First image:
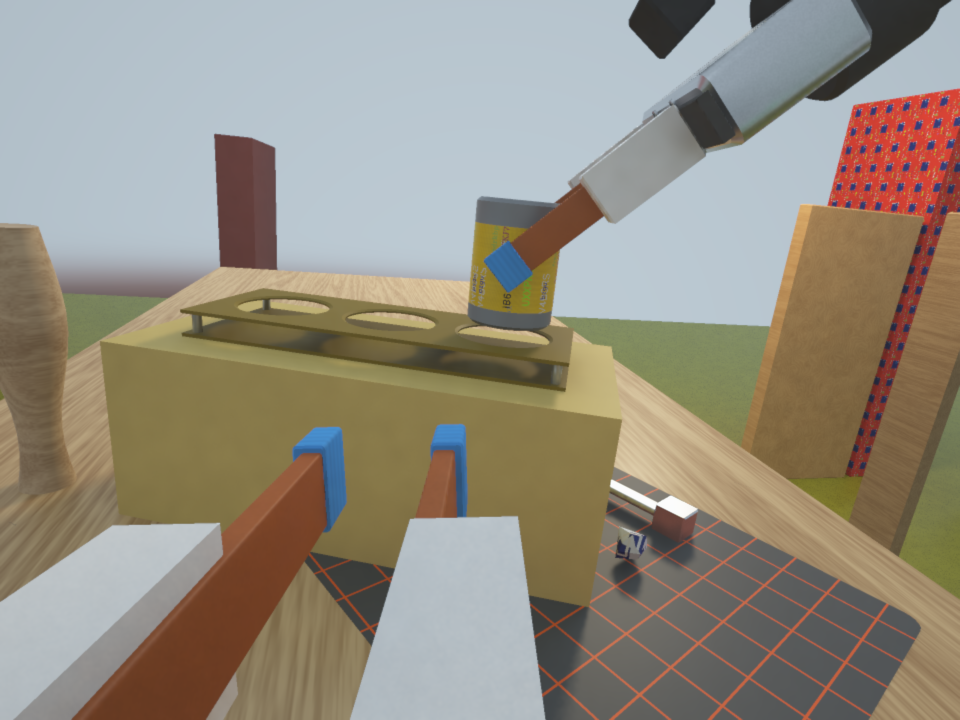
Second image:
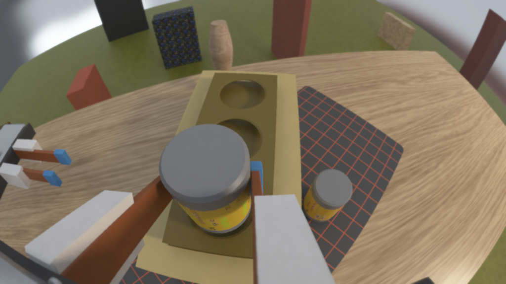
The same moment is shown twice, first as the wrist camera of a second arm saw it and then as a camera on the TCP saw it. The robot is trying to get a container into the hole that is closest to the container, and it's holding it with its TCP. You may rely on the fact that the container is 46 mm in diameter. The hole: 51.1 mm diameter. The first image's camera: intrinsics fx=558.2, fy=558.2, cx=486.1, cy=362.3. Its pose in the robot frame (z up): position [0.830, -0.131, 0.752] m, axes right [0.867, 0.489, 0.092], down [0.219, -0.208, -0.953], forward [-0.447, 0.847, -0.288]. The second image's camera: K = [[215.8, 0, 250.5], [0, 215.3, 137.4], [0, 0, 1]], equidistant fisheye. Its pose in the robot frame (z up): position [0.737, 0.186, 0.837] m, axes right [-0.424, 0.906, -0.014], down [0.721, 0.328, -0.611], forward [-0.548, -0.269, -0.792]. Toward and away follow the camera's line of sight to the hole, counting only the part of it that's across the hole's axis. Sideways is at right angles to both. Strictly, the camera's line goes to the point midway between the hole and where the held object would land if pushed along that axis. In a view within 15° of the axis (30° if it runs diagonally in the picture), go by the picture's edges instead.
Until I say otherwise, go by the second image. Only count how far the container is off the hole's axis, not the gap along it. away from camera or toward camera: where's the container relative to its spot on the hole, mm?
toward camera, 1.8 mm
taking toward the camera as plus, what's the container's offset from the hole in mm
+1.8 mm
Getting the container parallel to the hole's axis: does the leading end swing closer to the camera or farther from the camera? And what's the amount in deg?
0°
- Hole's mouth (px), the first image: (504, 334)
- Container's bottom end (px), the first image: (508, 321)
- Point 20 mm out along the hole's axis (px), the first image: (507, 298)
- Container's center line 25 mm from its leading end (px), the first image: (513, 276)
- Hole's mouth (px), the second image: (220, 204)
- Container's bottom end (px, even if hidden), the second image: (220, 203)
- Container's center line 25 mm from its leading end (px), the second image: (214, 190)
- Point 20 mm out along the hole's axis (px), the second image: (216, 195)
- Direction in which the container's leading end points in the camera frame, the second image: [0.01, 0.61, 0.79]
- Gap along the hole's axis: 7.2 mm
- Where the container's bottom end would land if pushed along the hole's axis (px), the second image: (221, 207)
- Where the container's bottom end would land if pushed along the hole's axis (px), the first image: (507, 334)
